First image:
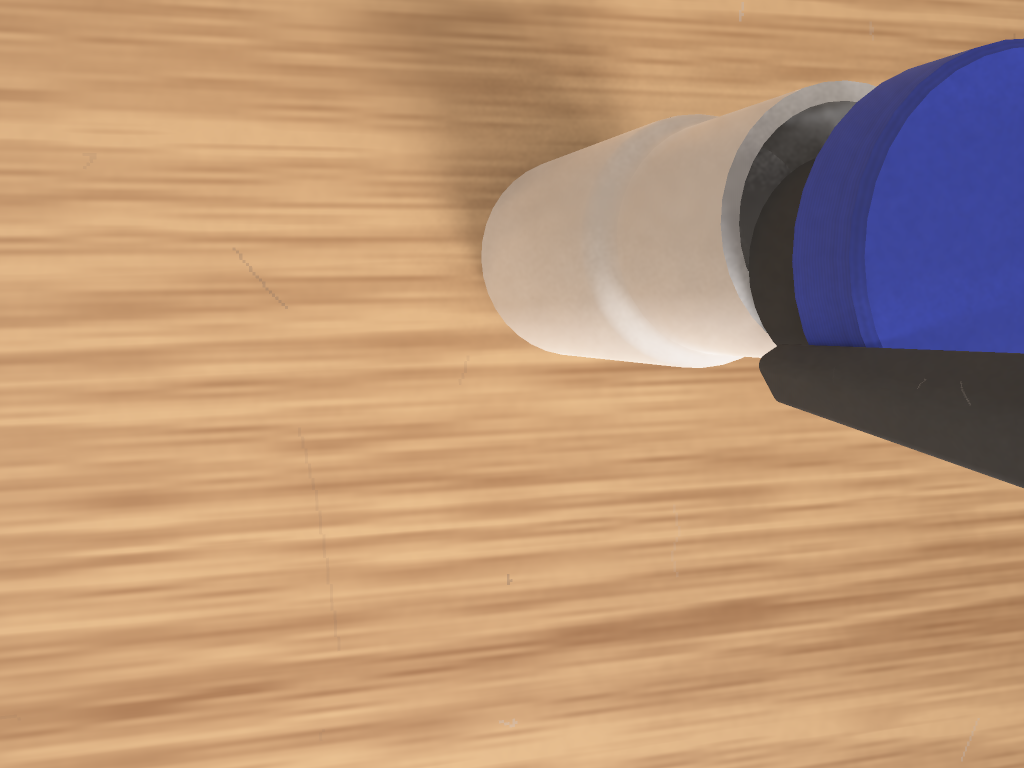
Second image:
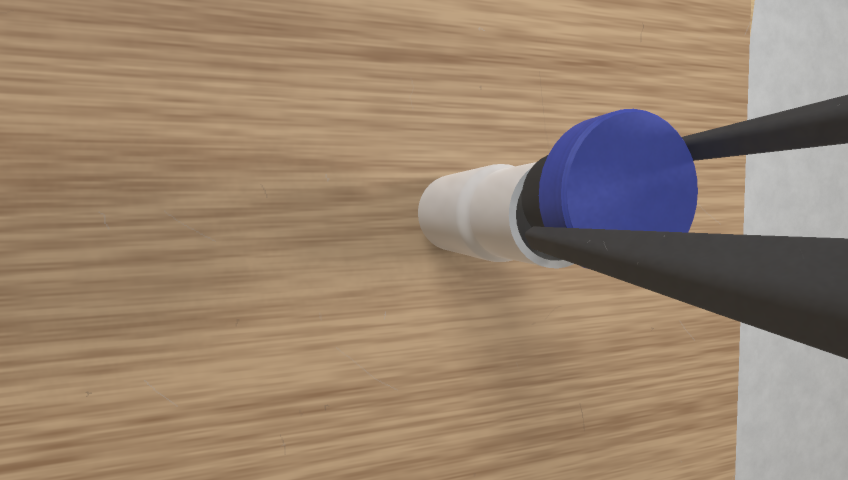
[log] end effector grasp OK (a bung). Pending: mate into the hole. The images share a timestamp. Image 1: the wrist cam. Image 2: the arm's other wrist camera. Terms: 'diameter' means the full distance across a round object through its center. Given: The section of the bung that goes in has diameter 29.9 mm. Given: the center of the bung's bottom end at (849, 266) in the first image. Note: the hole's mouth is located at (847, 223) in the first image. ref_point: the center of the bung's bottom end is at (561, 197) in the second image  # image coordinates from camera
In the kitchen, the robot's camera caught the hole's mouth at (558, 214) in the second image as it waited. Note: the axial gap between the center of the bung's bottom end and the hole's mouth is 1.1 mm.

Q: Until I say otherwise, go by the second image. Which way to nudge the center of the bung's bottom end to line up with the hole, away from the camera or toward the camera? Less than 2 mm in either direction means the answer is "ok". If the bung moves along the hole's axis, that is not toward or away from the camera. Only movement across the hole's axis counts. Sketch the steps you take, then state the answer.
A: The second image: leading end at (561, 197), hole at (558, 214)
The first image: leading end at (849, 266), hole at (847, 223)
Let g be the gap along the axis, d the offset away from the second image's camera, and s the offset downward in the second image
s ≈ -5.3 mm
In the second image it looks 0.7 mm out along the axis: 0.55 g + 0.83 d + 0.03 s = 0.7
In the first image it looks -0.1 mm out along the axis: 0.56 g - 0.82 d + 0.09 s = -0.1
Solving: g = 1.1 mm, d = 0.3 mm
=> ok
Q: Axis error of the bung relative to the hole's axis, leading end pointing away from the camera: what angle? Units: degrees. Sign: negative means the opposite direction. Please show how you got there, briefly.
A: If it were straight, the bung would be seen about 34° from end-on
It's seen about 34° from end-on
Its tail end leans 34 - 34 = 0°
=> 0
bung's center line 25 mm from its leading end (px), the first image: (992, 257)
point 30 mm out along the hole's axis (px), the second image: (625, 214)
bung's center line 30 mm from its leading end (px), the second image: (630, 193)
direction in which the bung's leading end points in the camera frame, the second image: [-0.29, -0.06, 0.96]
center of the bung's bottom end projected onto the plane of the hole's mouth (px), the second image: (559, 197)
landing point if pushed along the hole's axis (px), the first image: (844, 266)
